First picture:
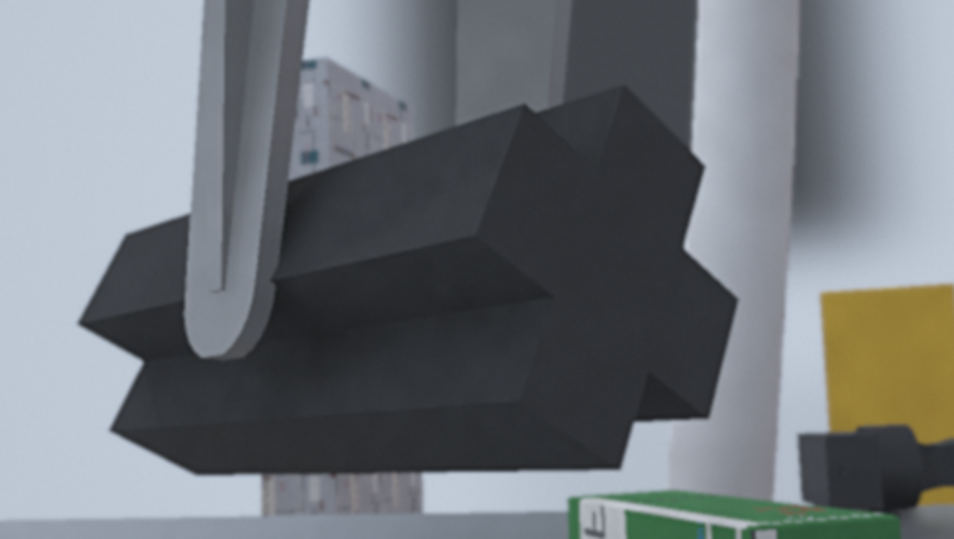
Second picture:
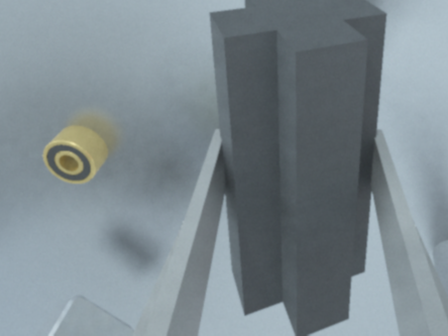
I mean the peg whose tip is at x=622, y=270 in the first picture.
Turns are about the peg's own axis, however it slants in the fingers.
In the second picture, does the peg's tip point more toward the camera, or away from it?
Away
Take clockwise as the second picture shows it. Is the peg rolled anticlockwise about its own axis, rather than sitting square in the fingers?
Yes
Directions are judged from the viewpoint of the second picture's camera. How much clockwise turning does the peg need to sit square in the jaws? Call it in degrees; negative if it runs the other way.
21
